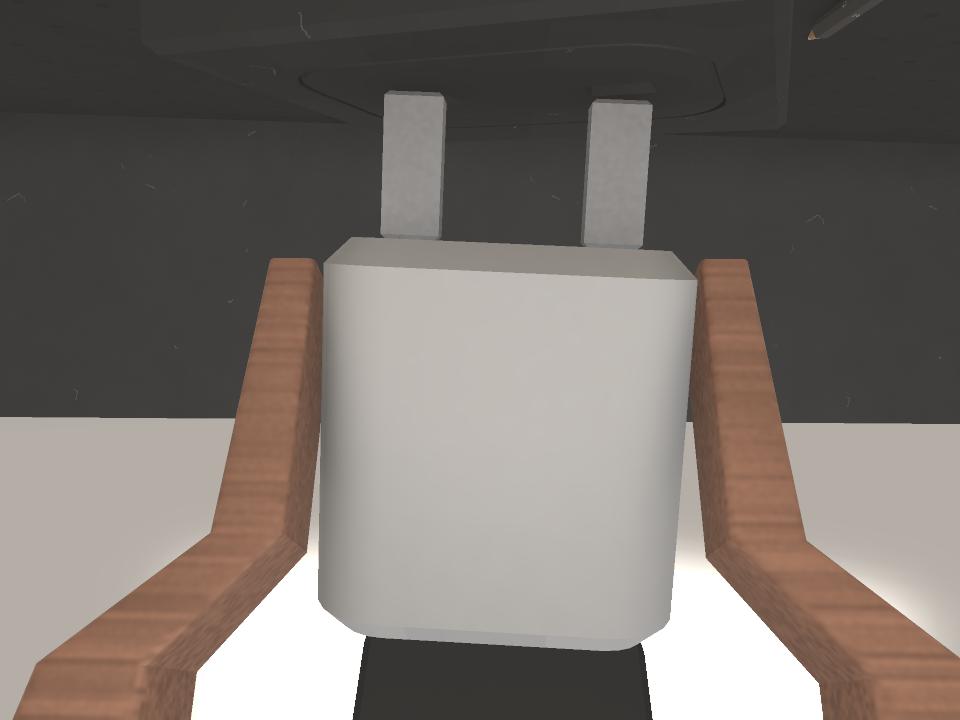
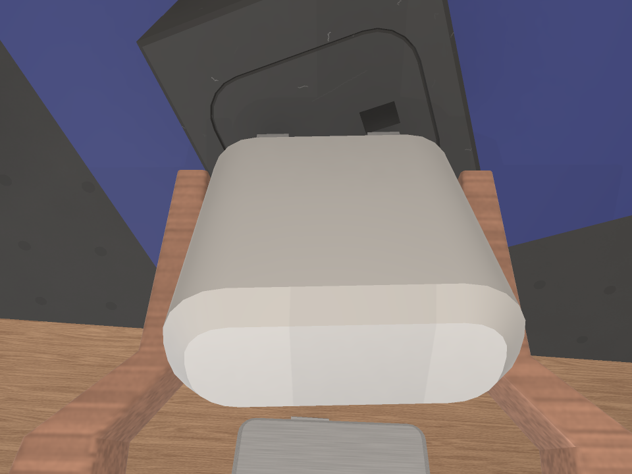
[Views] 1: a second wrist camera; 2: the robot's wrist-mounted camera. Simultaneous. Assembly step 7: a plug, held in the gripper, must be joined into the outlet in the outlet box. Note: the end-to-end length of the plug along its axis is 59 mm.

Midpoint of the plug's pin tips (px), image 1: (517, 98)
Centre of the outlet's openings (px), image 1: (519, 95)
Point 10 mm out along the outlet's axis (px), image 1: (517, 188)
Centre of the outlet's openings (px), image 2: (327, 134)
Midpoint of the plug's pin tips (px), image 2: (328, 141)
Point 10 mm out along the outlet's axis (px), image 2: (327, 157)
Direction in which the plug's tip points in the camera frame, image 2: [-0.01, -0.57, 0.82]
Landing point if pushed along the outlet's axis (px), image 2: (328, 140)
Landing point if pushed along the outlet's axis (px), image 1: (518, 93)
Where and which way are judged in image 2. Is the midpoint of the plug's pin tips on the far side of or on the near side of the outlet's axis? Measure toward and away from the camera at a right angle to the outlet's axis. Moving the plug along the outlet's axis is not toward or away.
Far side
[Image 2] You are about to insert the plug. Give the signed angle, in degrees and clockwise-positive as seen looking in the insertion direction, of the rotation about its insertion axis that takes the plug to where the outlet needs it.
-18.8°
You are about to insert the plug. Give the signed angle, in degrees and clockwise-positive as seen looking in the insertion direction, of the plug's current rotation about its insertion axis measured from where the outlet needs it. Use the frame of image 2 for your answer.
+18.8°
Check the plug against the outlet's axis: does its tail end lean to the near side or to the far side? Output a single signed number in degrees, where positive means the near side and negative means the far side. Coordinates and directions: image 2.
1.4
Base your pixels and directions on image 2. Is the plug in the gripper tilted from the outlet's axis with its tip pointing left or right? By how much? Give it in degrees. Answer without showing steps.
Left, 1.4 degrees
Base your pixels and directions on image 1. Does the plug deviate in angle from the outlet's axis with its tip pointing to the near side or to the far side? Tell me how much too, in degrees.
Near side, 1.4 degrees
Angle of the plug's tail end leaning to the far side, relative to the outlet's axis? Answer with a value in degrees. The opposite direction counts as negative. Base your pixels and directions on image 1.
1.4
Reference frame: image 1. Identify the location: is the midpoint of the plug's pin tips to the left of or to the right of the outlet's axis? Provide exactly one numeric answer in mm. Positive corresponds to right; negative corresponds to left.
-0.2
